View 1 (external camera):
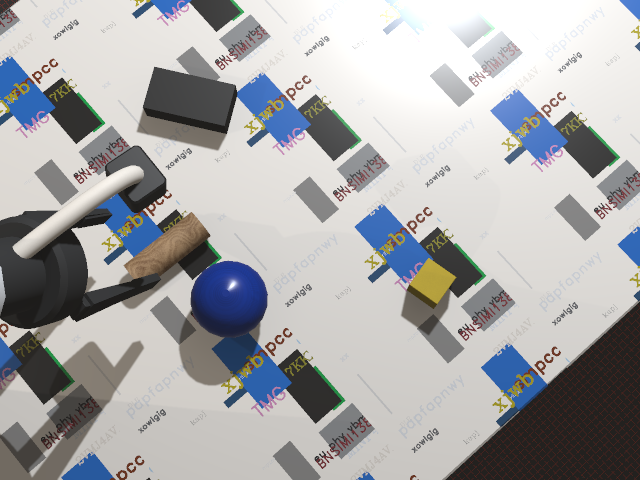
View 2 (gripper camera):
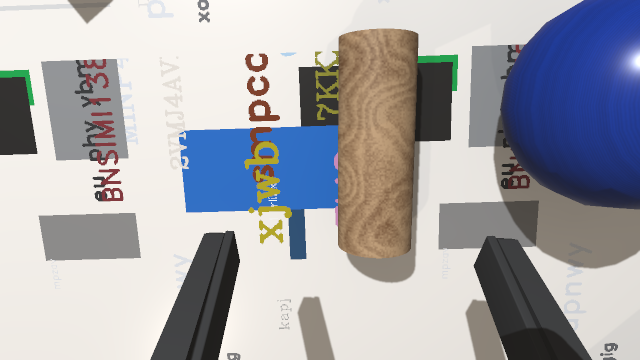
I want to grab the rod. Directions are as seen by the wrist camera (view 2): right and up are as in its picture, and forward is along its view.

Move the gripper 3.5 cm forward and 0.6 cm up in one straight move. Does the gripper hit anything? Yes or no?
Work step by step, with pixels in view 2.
Path of the gripper's tip: (358, 248) to (348, 212)
Height above the table: 5.8 cm to 2.2 cm
Nothing is in the way.
Answer: No
